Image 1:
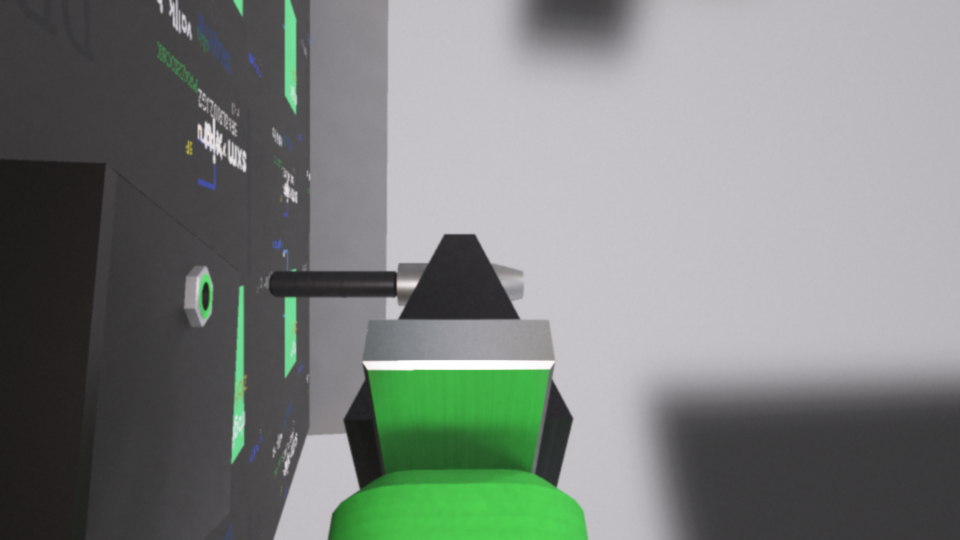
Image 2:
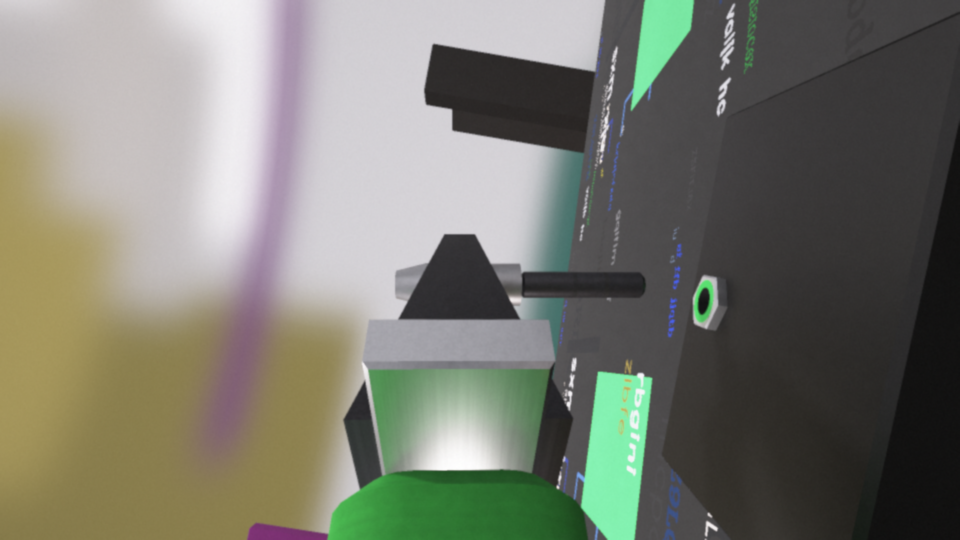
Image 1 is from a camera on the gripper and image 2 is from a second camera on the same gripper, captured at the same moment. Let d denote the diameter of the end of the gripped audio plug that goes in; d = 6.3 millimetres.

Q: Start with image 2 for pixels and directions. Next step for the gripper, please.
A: Tilt the gripped audio plug's rear end 9 degrees toward the top of the picture, pivoting on its leading end. Move the gripped audio plug 1.4 mm toward the bottom of the picture and 2.9 mm nearer to the camera. Then push it straight in.
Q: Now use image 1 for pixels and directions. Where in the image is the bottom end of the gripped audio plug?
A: (271, 284)
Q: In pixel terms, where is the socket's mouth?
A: (205, 296)
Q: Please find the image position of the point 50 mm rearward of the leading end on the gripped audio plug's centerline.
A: (482, 284)
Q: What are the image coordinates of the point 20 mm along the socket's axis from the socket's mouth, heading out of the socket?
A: (296, 295)
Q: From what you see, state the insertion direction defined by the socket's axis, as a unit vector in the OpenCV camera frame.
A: [-0.98, -0.01, -0.20]
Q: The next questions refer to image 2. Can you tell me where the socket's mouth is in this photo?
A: (703, 301)
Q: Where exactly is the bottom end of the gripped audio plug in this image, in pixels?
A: (642, 285)
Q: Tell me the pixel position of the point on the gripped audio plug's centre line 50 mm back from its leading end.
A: (436, 284)
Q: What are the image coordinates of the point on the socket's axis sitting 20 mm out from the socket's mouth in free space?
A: (621, 287)
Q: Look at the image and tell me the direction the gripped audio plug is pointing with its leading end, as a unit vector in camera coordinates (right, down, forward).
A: [1.00, 0.00, 0.04]
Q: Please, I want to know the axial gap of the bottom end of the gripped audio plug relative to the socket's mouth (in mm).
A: 14.1 mm
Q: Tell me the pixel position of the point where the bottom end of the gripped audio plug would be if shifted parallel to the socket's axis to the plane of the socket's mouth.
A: (699, 294)
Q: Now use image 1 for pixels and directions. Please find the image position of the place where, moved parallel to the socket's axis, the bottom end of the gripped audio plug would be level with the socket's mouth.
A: (207, 284)
